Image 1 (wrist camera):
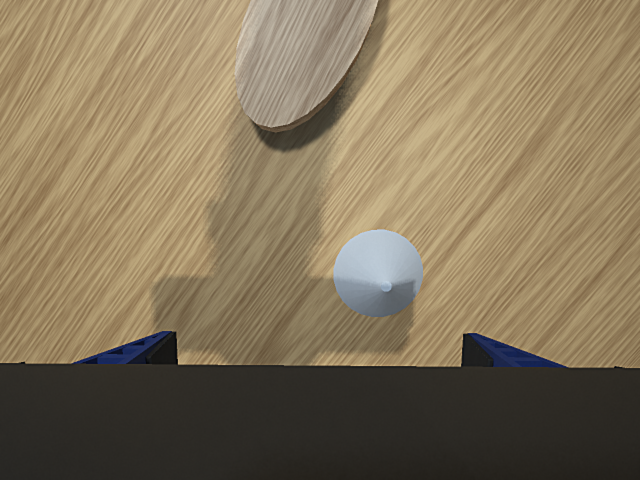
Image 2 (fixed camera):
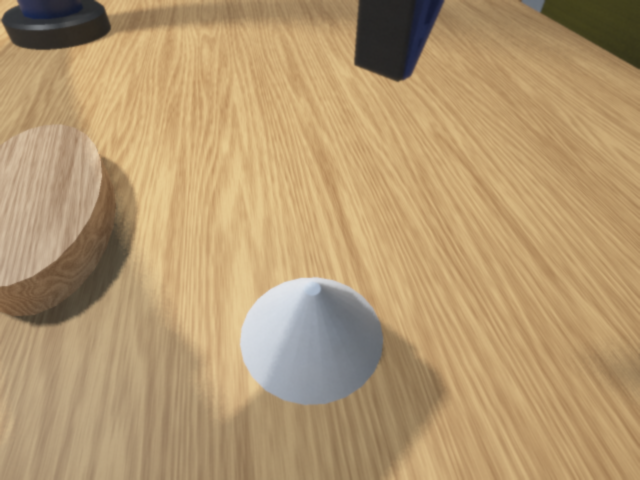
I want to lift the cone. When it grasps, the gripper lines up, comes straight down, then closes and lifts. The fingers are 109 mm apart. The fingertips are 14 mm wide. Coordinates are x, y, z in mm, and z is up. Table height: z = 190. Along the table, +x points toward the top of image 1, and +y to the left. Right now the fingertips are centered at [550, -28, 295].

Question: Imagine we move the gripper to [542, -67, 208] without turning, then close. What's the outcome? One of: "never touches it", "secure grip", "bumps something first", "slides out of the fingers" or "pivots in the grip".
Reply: slides out of the fingers
